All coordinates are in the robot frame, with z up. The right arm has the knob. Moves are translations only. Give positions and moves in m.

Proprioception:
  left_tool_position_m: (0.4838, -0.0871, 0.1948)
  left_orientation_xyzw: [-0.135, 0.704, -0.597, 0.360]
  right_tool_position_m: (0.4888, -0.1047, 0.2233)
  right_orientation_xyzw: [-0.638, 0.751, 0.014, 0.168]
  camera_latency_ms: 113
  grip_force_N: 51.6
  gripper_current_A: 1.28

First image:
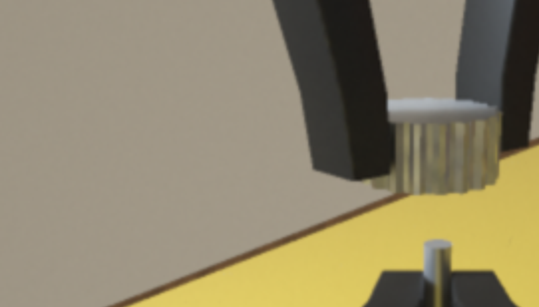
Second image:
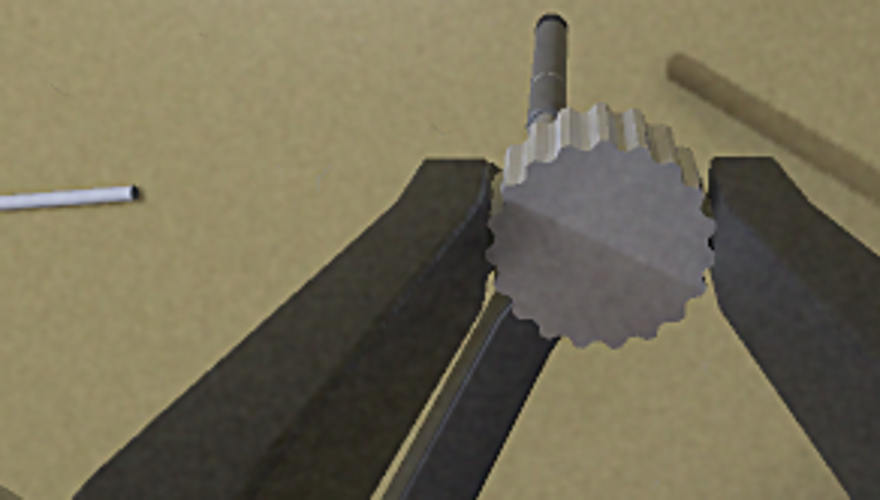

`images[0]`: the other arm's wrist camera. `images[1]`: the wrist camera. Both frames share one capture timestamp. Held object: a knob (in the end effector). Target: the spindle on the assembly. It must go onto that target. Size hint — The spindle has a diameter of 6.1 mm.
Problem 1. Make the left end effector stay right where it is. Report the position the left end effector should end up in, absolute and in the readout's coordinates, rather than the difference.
(0.4838, -0.0871, 0.1948)
